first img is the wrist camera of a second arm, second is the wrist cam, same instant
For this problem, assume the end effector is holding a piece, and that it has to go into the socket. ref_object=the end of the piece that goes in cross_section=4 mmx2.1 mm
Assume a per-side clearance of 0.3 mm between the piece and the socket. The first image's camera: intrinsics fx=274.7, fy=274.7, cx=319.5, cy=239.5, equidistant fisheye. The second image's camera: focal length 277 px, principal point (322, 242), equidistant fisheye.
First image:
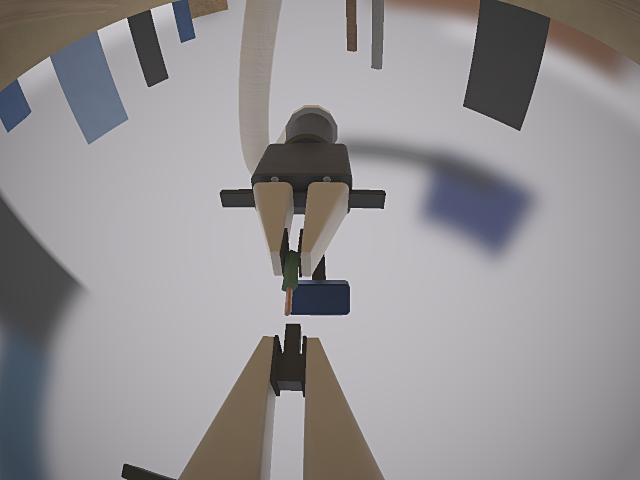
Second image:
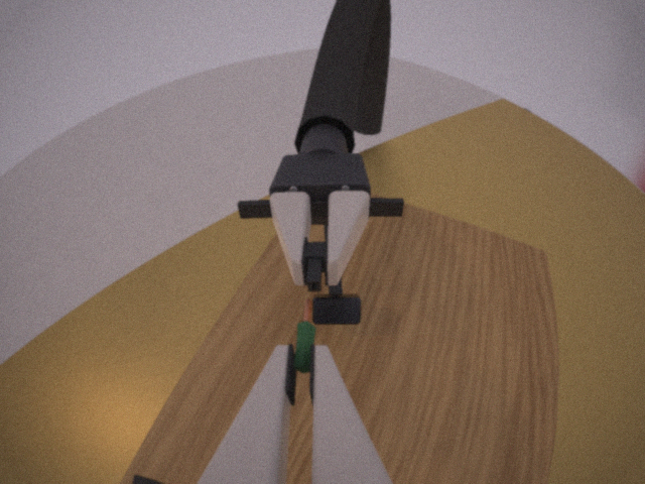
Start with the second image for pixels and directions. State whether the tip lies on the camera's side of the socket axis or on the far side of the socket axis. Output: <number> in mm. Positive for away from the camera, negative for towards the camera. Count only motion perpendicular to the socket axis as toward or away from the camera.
5.8
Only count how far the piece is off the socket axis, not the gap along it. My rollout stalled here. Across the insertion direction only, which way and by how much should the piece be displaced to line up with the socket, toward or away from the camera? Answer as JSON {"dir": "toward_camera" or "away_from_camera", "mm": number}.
{"dir": "toward_camera", "mm": 5.8}
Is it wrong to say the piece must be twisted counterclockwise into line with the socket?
Yes
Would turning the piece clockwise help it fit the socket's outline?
Yes.
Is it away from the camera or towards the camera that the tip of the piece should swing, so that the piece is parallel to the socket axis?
away
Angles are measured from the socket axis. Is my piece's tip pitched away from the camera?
No.
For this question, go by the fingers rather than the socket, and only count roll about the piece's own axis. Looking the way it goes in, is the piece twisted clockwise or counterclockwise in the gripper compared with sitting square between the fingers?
It's twisted counterclockwise in the gripper.
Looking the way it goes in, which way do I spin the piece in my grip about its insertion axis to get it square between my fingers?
Clockwise
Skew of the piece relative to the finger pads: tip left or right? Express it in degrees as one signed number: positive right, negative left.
2
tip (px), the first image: (287, 313)
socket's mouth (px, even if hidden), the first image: (293, 327)
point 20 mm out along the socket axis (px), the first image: (296, 292)
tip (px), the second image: (309, 300)
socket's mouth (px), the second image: (314, 286)
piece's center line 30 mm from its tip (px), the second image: (303, 358)
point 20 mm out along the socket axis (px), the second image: (311, 322)
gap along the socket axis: 3.6 mm
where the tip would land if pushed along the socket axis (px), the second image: (309, 294)
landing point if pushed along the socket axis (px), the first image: (287, 320)
